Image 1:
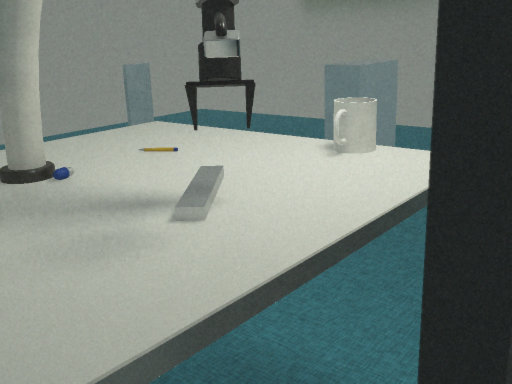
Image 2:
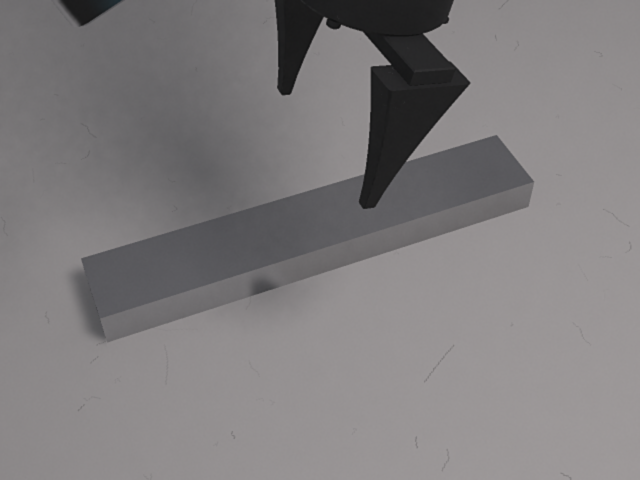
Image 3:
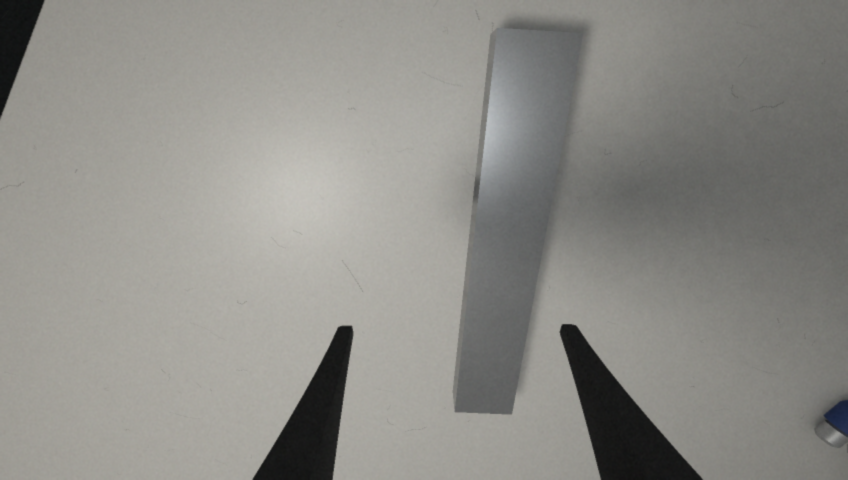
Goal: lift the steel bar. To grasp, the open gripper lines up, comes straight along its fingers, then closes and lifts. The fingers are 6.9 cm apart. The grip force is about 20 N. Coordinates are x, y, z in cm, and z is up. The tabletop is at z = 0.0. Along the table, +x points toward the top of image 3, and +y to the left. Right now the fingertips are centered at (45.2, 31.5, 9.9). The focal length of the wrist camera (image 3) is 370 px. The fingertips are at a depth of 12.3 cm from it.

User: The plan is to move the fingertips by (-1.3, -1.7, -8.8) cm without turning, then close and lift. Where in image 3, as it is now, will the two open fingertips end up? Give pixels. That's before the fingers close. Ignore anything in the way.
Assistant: (412, 255) and (533, 255)

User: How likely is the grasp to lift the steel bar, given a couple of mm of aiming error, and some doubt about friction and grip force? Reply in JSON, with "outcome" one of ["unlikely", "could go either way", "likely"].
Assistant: {"outcome": "could go either way"}
